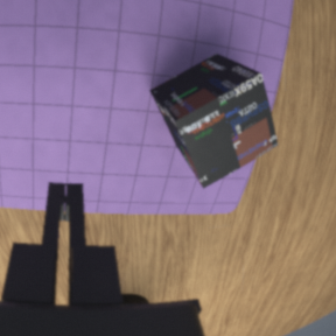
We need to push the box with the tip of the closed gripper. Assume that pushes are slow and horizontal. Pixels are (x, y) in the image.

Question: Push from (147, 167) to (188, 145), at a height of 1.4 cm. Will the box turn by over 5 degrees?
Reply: Yes
